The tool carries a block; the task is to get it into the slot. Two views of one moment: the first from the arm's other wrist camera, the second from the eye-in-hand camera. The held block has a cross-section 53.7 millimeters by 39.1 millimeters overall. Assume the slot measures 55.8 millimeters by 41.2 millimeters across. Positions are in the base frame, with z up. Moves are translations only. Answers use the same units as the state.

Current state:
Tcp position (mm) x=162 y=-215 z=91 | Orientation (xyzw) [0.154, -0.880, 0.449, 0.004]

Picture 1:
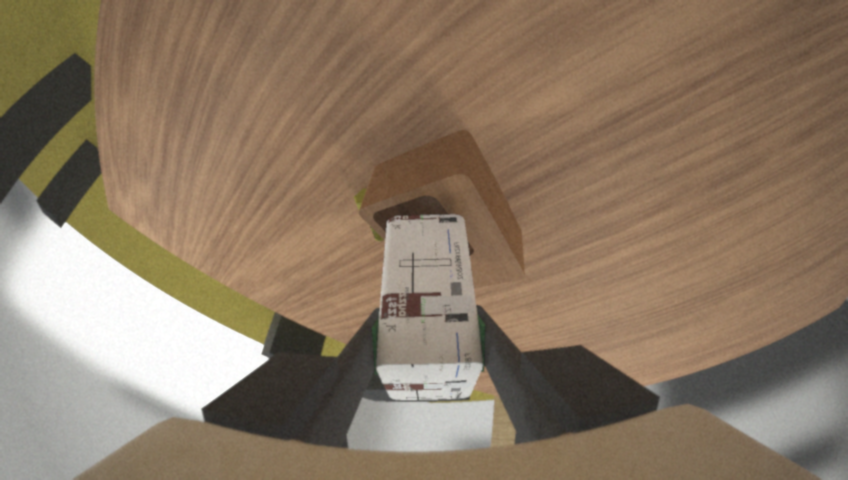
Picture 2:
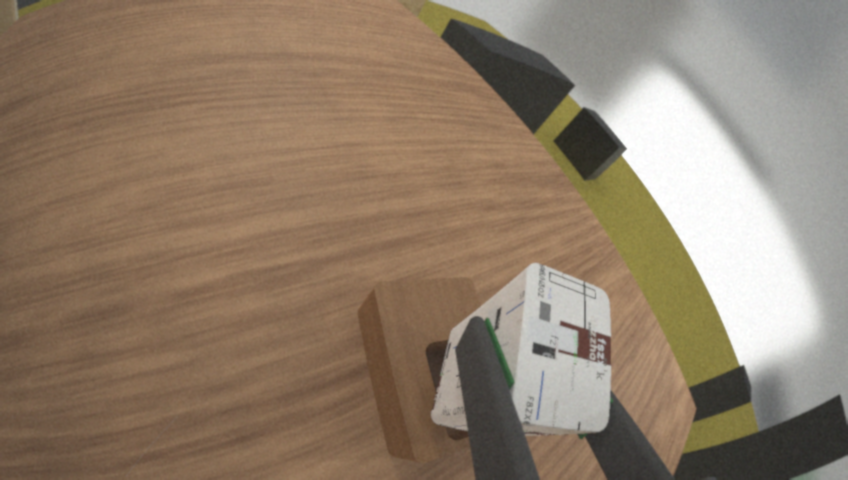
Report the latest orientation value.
[0.154, -0.880, 0.449, 0.004]
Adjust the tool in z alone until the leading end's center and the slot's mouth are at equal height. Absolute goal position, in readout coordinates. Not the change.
x=162 y=-215 z=80
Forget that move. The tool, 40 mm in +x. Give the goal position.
x=202 y=-215 z=91
